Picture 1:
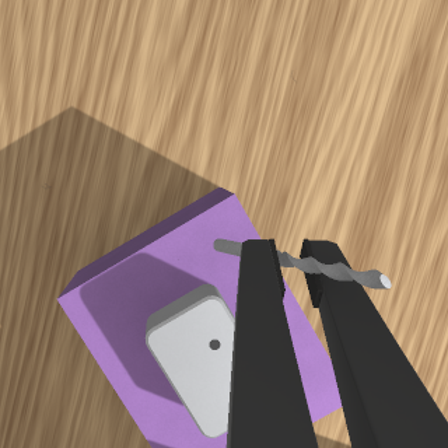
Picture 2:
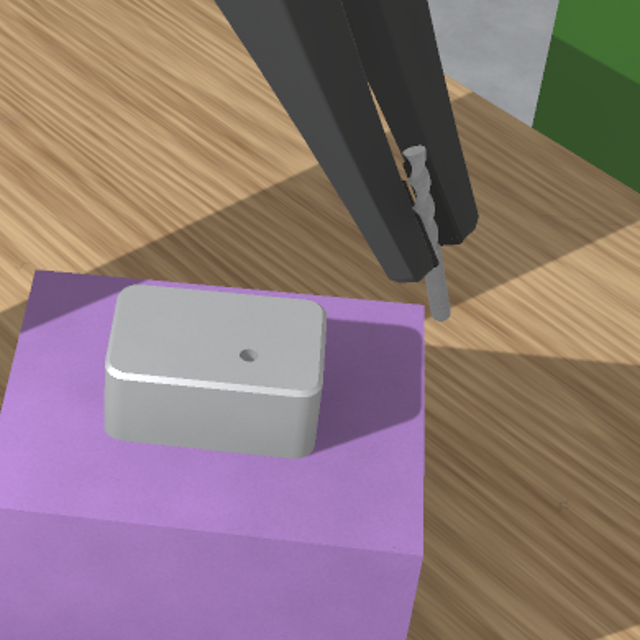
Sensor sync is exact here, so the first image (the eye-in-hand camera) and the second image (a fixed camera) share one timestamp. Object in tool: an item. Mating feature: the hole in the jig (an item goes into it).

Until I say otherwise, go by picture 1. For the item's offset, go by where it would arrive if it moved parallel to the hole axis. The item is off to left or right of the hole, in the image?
Left
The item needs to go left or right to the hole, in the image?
Right
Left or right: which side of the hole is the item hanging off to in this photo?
left
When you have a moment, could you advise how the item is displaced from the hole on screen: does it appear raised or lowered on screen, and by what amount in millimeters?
Raised, 42.4 mm
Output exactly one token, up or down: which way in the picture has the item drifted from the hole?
up
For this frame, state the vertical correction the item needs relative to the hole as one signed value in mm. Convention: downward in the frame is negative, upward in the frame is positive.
-42.4 mm
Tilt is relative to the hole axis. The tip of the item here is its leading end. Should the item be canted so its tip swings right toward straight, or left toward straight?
Right
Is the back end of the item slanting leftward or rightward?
It slants rightward.
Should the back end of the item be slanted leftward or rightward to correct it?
It should be slanted leftward.
